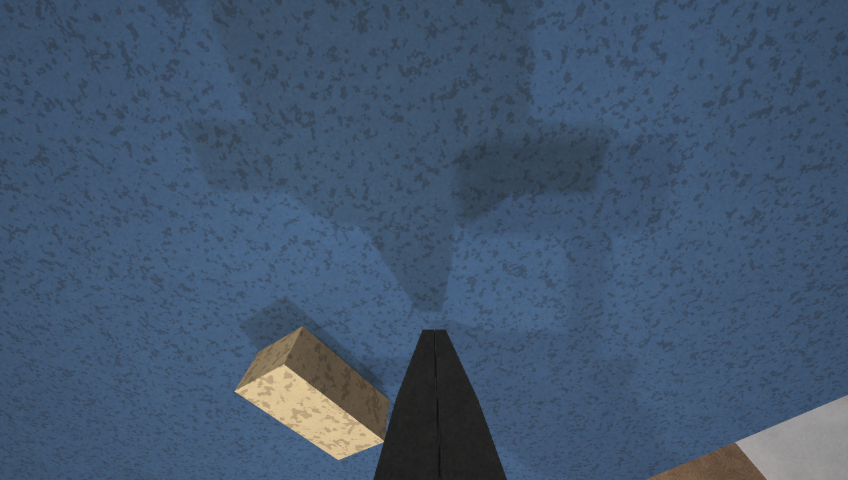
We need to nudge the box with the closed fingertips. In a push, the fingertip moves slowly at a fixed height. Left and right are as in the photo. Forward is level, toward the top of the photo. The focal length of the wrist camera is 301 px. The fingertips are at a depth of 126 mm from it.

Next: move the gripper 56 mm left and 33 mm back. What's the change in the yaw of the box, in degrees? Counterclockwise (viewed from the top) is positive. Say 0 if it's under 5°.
30

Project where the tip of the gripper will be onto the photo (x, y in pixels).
(314, 385)

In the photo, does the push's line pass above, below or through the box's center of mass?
Above it
